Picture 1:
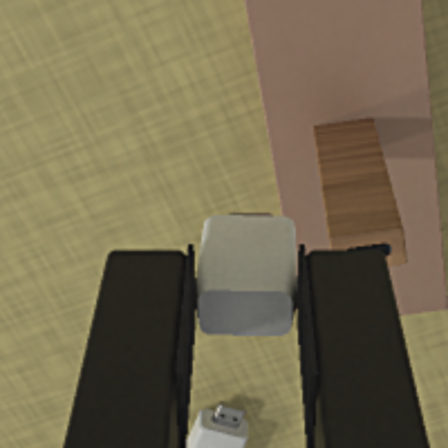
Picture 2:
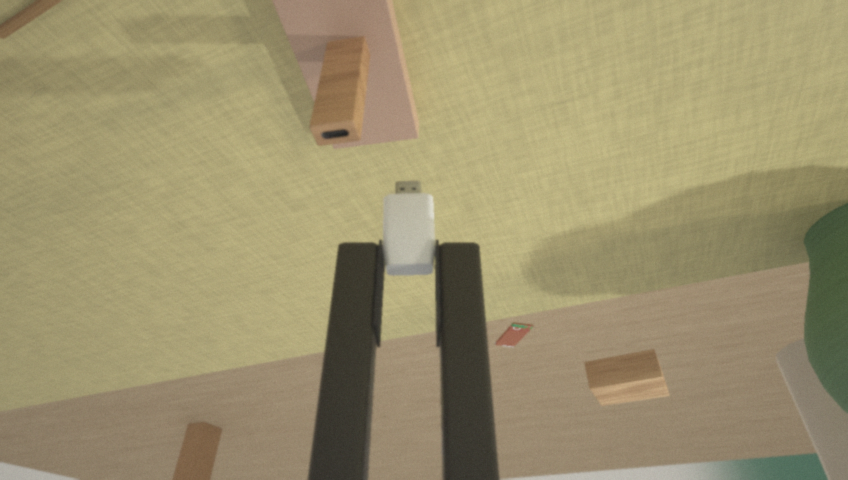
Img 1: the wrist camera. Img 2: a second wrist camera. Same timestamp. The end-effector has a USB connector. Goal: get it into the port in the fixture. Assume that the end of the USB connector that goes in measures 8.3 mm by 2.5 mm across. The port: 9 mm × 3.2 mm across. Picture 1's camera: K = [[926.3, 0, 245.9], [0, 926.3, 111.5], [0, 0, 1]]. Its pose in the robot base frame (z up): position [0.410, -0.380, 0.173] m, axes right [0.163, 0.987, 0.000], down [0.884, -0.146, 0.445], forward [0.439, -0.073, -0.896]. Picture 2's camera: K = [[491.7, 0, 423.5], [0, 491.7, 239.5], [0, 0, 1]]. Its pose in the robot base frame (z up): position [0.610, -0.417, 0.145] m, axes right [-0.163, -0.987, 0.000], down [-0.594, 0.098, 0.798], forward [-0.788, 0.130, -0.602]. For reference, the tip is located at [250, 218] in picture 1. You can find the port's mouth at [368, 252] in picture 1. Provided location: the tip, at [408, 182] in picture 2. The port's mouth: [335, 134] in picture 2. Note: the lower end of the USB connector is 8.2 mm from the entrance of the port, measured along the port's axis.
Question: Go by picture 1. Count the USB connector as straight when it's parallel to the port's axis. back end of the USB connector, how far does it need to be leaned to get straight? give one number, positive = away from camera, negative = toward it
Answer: +7°

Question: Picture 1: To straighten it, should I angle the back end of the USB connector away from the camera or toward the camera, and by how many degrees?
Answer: Away from the camera, 7 degrees

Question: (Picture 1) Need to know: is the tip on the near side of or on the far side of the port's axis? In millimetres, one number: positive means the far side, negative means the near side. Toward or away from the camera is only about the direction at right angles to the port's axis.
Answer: -15.6

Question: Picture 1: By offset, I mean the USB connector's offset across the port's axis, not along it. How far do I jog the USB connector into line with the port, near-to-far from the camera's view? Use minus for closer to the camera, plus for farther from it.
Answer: +15.6 mm

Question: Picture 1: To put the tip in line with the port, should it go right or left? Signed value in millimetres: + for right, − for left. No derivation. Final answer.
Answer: 20.5

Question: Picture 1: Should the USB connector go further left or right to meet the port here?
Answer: right
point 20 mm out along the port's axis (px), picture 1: [382, 320]
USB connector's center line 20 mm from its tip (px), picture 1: [247, 275]
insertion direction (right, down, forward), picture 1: [0.00, -0.44, 0.90]
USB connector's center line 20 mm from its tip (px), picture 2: [409, 236]
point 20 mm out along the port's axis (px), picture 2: [327, 181]
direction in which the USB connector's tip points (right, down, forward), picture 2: [-0.03, -0.87, 0.50]
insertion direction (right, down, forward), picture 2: [0.00, -0.80, 0.60]
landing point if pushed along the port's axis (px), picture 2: [408, 164]
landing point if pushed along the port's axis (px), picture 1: [250, 193]
